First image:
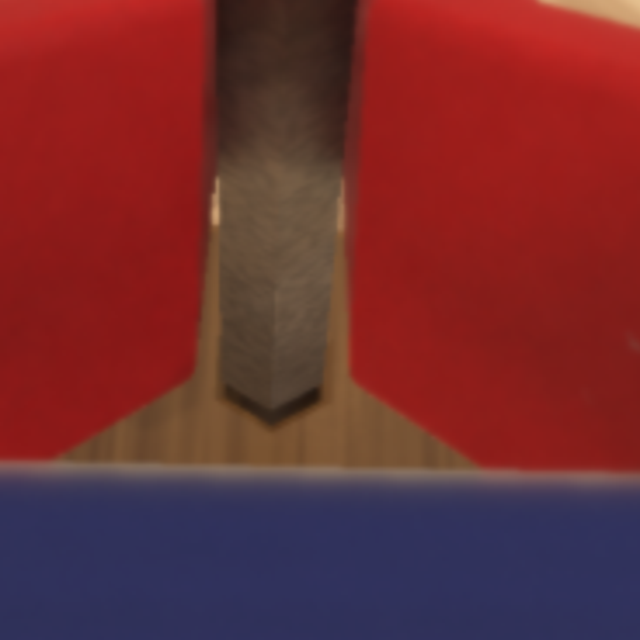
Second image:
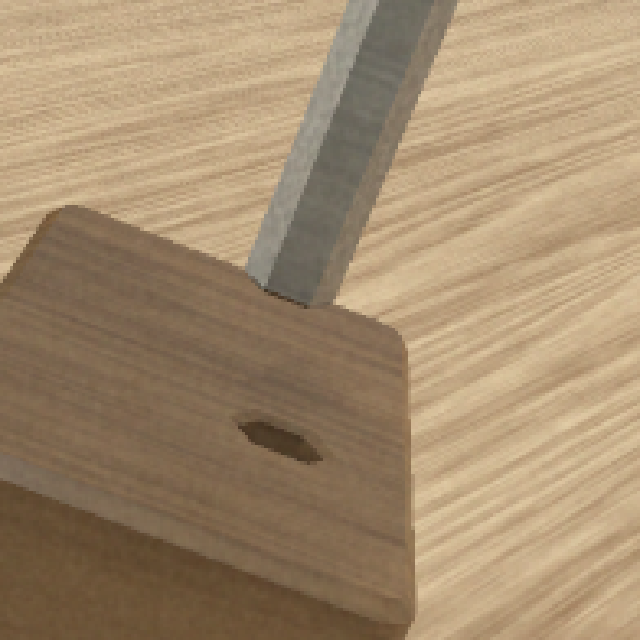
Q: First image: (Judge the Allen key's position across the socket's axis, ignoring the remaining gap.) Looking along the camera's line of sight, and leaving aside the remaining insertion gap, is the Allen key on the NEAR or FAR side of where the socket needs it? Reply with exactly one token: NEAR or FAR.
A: NEAR

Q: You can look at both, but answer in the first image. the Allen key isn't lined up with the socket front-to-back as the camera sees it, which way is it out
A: forward, toward the camera
